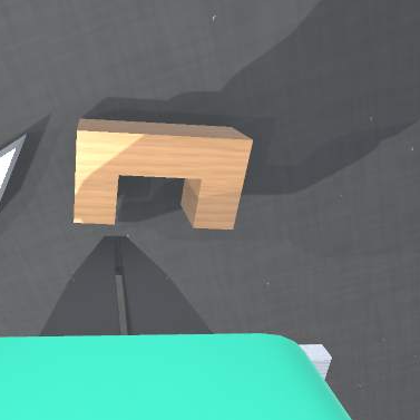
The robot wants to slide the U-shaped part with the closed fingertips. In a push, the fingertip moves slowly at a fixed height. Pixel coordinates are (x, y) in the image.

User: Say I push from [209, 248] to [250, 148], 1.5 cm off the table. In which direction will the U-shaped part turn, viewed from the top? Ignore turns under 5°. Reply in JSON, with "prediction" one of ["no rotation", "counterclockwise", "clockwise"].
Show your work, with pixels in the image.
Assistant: In the image, it goes mostly up.
The center of mass is at [155, 166].
The push's line passes right of the center of mass.
Pushing up, right of the center of mass, turns it counterclockwise.
Answer: {"prediction": "counterclockwise"}
